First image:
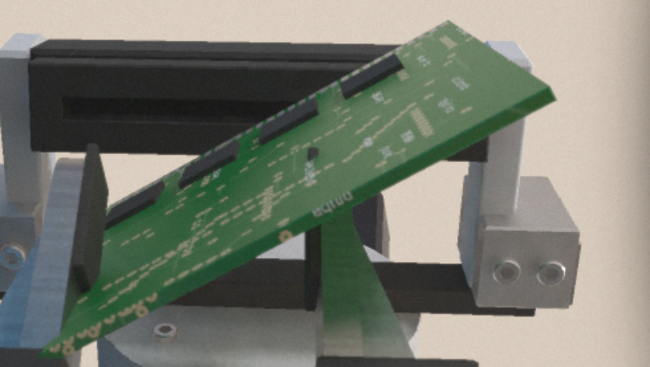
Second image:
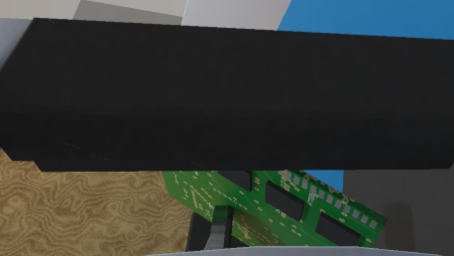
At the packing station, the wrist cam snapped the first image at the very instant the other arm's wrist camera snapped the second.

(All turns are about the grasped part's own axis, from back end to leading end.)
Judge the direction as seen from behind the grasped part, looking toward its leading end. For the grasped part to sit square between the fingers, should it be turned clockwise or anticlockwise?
Clockwise
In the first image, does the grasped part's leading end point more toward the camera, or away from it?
Away
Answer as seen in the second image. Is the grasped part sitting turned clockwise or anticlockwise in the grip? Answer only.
Clockwise
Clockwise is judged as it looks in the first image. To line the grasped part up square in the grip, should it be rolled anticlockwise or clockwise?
Clockwise
